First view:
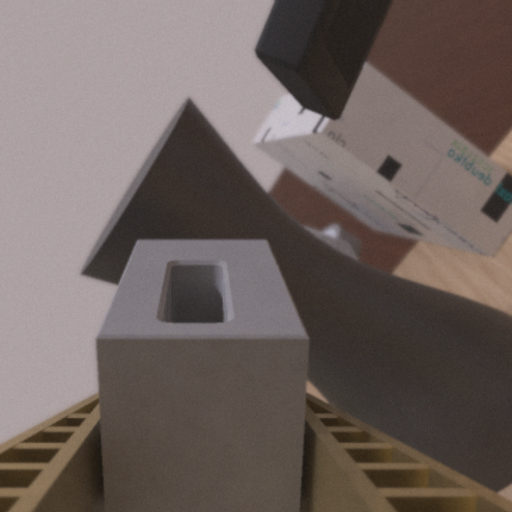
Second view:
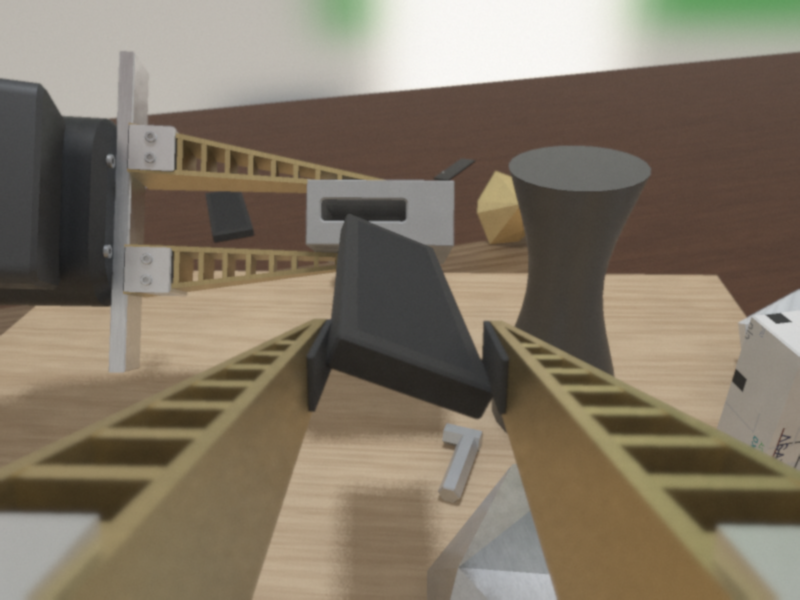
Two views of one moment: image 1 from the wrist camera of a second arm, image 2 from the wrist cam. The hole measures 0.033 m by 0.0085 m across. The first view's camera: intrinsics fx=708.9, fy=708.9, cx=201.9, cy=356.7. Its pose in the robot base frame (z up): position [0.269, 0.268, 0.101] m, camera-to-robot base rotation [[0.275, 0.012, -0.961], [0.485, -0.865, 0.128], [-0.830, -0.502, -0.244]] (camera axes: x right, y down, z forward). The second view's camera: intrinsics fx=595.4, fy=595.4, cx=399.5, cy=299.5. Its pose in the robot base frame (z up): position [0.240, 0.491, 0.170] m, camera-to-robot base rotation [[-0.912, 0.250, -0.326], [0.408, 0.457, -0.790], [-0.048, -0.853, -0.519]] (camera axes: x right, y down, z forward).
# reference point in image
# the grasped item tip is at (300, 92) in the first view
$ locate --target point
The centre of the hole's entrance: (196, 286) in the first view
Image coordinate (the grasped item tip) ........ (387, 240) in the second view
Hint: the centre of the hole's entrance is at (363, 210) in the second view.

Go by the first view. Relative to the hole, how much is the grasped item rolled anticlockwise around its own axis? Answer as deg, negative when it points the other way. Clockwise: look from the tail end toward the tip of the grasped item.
-22

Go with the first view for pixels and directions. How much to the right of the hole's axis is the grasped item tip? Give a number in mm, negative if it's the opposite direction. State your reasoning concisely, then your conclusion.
Tip at (300, 92), hole at (196, 286)
Gap along the axis ≈ 26.5 mm
Pushed straight in, it lands at (292, 269)
Its miss has a component of 95.7 px to the right
Scale that way ≈ 6.54 px/mm
Offset = 95.7 / 6.54 = 14.6 mm
Answer: 14.6

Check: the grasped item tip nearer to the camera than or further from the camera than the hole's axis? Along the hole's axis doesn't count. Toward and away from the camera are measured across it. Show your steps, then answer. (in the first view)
Tip at (300, 92), hole at (196, 286)
Gap along the axis ≈ 26.5 mm
Pushed straight in, it lands at (292, 269)
Its miss has a component of 18.4 px further from the camera
Scale that way ≈ 1.63 px/mm
Offset = 18.4 / 1.63 = 11.3 mm
Answer: further

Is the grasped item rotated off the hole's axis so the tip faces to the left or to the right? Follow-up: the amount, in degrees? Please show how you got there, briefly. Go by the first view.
Tip at (300, 92)
10 mm back along its center line: (330, 24)
If it were straight, that would be at (304, 17)
The difference has a component of 27.3 px to the right
At about 7.07 px/mm, that's 27.3 / 7.07 = 3.9 mm
Its tail end leans asin(3.9 / 10) = 23° that way, so its tip points to the left
Answer: 23 degrees left

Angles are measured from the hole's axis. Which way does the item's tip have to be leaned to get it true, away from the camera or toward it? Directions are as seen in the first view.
Away

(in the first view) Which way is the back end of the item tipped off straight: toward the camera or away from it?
The back end is tipped away from the camera.

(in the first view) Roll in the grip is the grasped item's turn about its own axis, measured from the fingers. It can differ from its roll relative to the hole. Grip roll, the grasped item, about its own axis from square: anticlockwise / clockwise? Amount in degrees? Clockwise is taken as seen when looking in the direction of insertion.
23 degrees clockwise
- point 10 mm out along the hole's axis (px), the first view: (195, 217)
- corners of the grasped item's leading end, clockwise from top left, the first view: (255, 56), (297, 72), (335, 121), (303, 108)
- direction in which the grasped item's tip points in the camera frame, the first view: [-0.39, 0.89, 0.25]
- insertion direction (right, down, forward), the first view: [0.00, 0.93, 0.35]
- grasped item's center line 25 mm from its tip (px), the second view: (391, 261)
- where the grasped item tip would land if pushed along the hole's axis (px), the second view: (390, 250)

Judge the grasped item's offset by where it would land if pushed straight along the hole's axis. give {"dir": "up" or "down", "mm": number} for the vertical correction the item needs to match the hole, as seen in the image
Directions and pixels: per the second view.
{"dir": "up", "mm": 15.5}
